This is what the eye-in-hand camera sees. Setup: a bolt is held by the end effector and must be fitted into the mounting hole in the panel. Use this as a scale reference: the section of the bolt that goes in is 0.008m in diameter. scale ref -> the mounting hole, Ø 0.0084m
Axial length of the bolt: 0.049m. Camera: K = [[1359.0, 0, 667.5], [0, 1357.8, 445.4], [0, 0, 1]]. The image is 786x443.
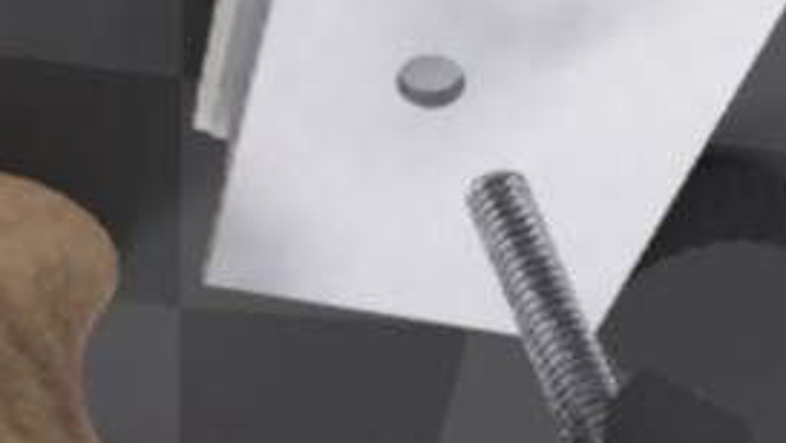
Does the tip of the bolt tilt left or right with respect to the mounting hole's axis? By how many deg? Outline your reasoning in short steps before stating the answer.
Tip at [494, 187]
30 mm back along its center line: [585, 402]
If it were straight, that would be at [515, 388]
The difference has a component of 70.9 px right
At about 9.24 px/mm, that's 70.9 / 9.24 = 7.7 mm
Its back end leans asin(7.7 / 30) = 15° that way, so its tip points left
So: 15 degrees left
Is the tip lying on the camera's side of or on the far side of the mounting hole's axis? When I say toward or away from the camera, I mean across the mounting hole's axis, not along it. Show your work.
Tip at [494, 187], mounting hole at [431, 82]
Gap along the axis ≈ 14.1 mm
Pushed straight in, it lands at [486, 107]
Its miss has a component of 28.2 px away from the camera
Scale that way ≈ 6.4 px/mm
Offset = 28.2 / 6.4 = 4.4 mm
So: Far side
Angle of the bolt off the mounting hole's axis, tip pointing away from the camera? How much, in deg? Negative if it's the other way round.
-11
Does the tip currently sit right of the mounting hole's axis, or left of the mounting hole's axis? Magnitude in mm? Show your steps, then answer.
Tip at [494, 187], mounting hole at [431, 82]
Gap along the axis ≈ 14.1 mm
Pushed straight in, it lands at [486, 107]
Its miss has a component of 52.5 px right
Scale that way ≈ 8.23 px/mm
Offset = 52.5 / 8.23 = 6.4 mm
So: 6.4 mm right
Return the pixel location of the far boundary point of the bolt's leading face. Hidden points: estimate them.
[494, 206]
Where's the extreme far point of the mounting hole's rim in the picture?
[434, 108]
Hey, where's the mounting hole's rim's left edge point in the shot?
[396, 83]
